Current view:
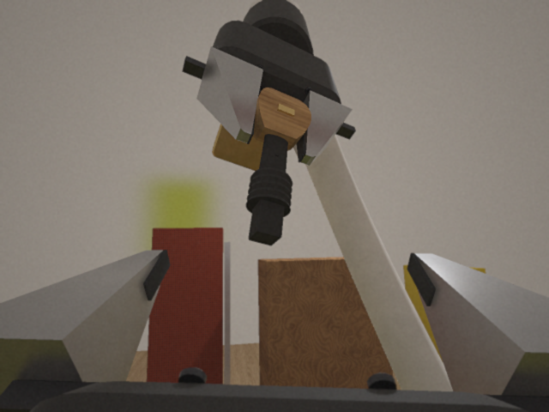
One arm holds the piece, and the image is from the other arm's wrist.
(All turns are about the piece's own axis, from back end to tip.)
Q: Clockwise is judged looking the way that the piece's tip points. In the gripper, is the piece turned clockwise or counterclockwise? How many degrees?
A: 0°
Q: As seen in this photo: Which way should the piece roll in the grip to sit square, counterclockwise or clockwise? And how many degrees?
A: 0°
